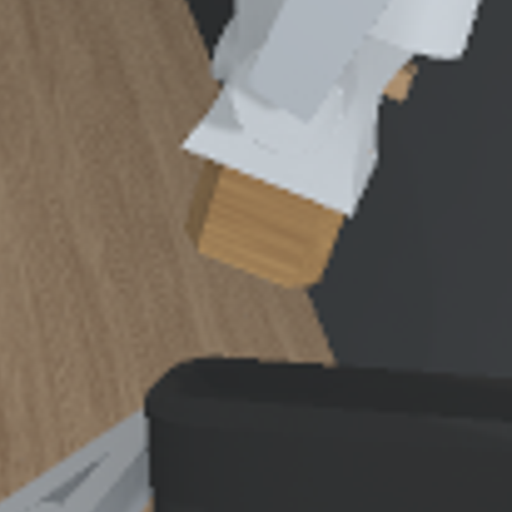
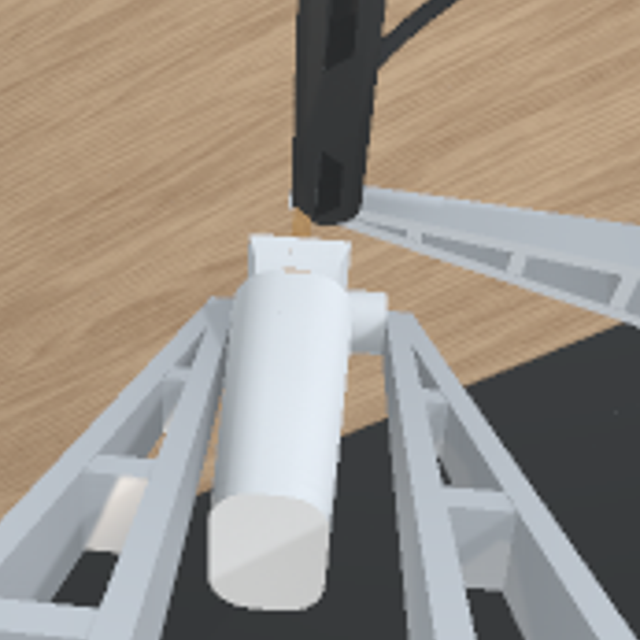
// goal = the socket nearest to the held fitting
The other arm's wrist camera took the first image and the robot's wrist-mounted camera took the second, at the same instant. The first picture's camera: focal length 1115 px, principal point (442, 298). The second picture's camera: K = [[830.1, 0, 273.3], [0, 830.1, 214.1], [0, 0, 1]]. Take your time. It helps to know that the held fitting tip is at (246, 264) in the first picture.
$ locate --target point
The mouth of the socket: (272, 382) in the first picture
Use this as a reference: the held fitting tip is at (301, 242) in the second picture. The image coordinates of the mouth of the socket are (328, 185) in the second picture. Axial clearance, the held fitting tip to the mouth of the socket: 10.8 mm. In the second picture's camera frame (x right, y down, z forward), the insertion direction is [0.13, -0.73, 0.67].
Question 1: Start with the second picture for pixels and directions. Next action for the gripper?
Tilt the held fitting's back end 20° away from the camera, pivoting on its tip. Move the held fitting 3 mm right and 3 mm toward the camera. Then push it straight in.
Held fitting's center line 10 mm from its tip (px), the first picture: (278, 173)
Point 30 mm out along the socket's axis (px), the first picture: (266, 74)
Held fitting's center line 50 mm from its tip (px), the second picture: (277, 461)
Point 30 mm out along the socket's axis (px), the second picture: (310, 329)
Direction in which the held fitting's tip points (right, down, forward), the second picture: [0.08, -0.47, 0.88]
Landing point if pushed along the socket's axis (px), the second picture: (308, 196)
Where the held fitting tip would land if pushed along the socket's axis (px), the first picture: (249, 364)
